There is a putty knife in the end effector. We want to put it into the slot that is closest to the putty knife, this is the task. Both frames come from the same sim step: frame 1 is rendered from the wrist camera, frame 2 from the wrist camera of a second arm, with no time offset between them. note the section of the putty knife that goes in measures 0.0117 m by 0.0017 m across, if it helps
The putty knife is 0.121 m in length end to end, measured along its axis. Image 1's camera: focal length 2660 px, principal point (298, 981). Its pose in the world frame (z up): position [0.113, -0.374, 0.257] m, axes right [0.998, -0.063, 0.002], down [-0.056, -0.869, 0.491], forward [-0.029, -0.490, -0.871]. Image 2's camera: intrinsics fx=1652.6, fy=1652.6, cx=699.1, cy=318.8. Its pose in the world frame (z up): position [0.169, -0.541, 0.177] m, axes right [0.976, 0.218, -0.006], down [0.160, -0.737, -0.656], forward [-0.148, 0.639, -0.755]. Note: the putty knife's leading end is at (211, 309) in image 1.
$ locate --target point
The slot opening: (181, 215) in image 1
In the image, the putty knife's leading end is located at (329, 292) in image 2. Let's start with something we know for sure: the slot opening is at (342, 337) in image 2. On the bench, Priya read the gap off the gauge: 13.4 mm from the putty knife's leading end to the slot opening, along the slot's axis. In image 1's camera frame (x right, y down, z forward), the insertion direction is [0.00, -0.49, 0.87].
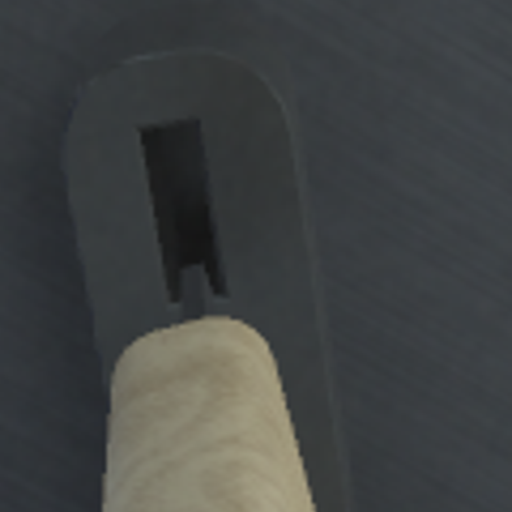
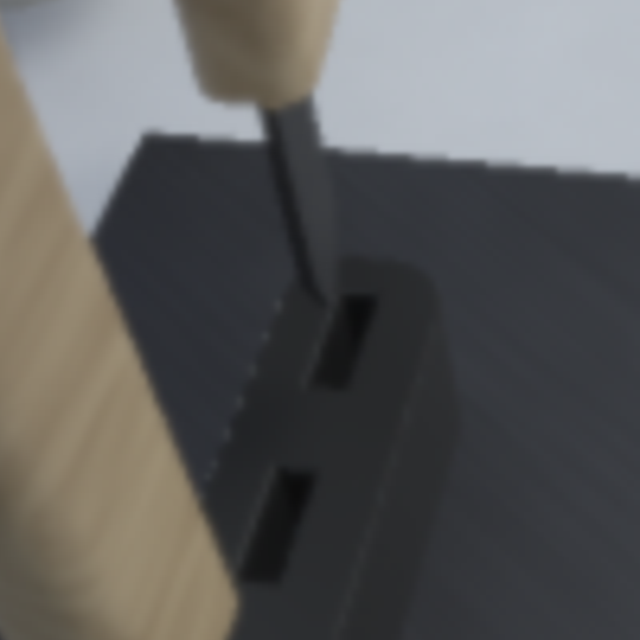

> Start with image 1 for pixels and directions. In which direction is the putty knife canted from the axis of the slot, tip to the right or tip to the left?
Left
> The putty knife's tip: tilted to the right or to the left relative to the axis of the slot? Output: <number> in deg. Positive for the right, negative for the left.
-2
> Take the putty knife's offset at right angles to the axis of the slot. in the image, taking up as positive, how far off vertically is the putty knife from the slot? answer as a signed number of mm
-4.3 mm
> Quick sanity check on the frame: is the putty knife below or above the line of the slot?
Below
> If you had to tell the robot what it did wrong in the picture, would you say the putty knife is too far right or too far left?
I'd say it's too far right.
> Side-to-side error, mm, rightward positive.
2.8 mm
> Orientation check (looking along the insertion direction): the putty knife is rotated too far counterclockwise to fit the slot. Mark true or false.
True
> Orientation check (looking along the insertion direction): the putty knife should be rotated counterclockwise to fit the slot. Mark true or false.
False
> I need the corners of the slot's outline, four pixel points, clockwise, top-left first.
(139, 132), (194, 123), (222, 296), (169, 304)
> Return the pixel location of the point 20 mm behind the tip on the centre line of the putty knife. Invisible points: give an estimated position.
(213, 385)
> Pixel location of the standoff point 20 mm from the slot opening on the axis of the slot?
(172, 277)
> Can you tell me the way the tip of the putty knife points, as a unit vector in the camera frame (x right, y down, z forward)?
[-0.04, -0.50, 0.86]
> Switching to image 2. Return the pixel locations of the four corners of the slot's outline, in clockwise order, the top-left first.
(340, 290), (378, 293), (345, 387), (305, 383)
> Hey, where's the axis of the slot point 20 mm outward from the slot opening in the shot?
(311, 218)
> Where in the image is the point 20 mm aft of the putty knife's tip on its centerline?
(299, 162)
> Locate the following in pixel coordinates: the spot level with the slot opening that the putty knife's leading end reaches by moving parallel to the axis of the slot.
(349, 369)
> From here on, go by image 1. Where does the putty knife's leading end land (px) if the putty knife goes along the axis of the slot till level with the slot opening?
(215, 266)
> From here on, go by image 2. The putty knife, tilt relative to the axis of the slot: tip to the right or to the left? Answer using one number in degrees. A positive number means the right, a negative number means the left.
-1
